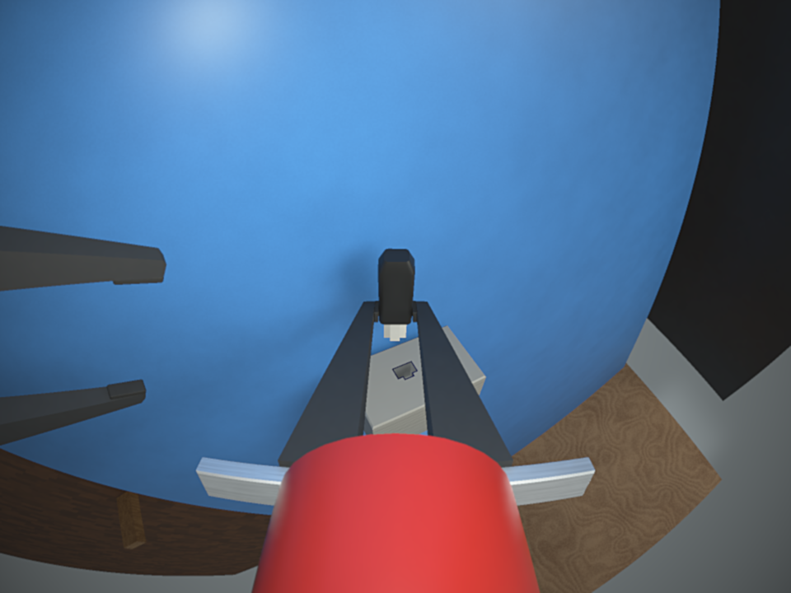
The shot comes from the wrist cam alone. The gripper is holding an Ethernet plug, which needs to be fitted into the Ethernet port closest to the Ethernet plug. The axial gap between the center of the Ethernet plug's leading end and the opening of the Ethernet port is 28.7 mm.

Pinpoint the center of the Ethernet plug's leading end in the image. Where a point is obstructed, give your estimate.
x=394, y=332
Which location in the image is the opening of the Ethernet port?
x=404, y=370
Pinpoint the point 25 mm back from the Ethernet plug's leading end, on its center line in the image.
x=395, y=302
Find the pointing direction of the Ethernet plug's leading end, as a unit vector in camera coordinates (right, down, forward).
[-0.01, 0.67, 0.74]
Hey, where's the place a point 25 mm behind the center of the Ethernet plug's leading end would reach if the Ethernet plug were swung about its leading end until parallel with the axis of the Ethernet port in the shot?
x=395, y=301
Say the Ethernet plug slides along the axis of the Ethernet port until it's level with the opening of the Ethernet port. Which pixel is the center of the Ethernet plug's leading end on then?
x=394, y=362
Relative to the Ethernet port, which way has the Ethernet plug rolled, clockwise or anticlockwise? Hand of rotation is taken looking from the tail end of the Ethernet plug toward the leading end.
clockwise
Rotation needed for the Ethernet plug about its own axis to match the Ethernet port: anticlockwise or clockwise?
anticlockwise
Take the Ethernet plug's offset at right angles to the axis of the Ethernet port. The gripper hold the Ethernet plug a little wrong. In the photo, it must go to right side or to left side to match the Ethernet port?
Right side
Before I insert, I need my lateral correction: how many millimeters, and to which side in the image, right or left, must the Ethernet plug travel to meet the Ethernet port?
6.2 mm, right
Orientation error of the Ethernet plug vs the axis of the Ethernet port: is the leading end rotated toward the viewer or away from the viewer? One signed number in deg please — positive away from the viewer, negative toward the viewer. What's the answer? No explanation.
2
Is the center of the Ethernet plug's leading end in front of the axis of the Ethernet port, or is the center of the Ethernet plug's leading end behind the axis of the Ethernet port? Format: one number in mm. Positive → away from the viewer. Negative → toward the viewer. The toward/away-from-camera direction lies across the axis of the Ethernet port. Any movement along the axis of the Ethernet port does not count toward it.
5.3
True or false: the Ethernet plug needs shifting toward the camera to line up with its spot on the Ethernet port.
True
